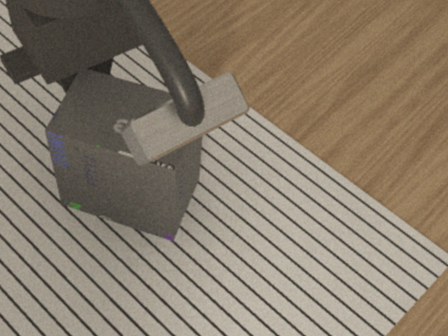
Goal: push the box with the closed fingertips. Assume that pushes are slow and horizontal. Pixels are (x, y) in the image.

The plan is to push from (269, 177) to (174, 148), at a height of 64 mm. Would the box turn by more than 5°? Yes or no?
No
